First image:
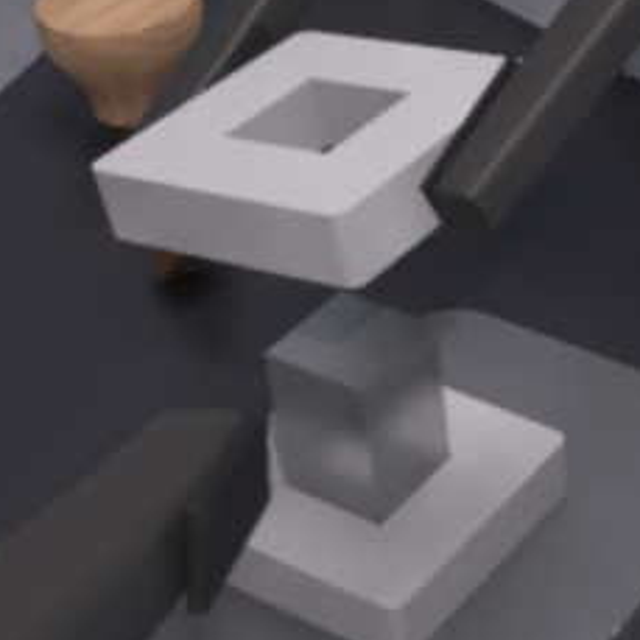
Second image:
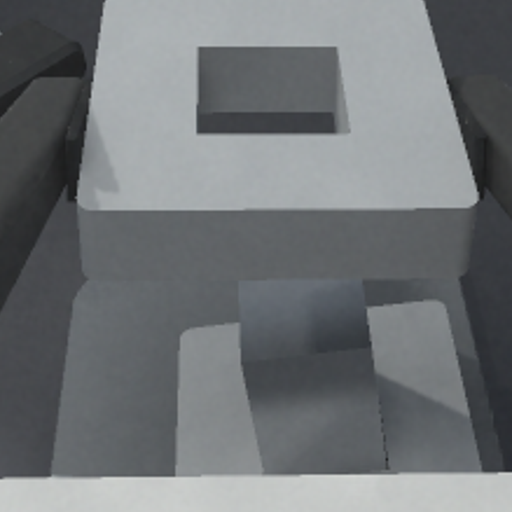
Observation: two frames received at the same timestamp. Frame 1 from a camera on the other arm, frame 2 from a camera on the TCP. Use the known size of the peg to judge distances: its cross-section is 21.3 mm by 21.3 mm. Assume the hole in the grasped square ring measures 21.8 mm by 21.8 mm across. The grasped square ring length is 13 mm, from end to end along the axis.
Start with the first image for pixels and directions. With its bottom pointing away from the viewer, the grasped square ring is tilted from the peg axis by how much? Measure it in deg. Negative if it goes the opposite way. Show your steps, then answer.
If it were straight, the grasped square ring would be seen about 58° from end-on
It's seen about 64° from end-on
Its back end leans 64 - 58 = 6° away from the viewer, so its bottom points toward the viewer
Answer: -6
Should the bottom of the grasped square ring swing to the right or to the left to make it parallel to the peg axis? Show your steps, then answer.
Bottom at (336, 184)
10 mm back along its center line: (322, 130)
If it were straight, that would be at (329, 132)
The difference has a component of 6.7 px to the left
At about 6.25 px/mm, that's 6.7 / 6.25 = 1.1 mm
Its back end leans asin(1.1 / 10) = 6° that way, so its bottom points to the right
Answer: Left
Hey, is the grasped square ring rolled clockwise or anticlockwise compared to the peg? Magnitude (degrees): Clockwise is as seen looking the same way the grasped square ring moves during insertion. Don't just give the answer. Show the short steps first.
Across its bottom, its midline runs from (227, 263) to (432, 112)
Matched to the peg, that would run from (227, 263) to (432, 112)
So it's rolled about 0°
Answer: 0°
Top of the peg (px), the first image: (351, 339)
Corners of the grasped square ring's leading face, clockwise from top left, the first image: (108, 237), (318, 95), (556, 131), (357, 292)
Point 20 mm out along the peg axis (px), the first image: (338, 245)
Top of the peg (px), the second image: (301, 305)
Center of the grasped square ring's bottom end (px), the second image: (268, 155)
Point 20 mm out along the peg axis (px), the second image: (287, 216)
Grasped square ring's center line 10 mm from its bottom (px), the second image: (270, 103)
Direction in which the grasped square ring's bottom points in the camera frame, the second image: [-0.01, 0.86, 0.52]
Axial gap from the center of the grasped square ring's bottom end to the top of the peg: 32.8 mm
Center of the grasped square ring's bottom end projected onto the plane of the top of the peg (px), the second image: (294, 306)
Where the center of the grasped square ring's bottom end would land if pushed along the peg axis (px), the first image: (357, 341)
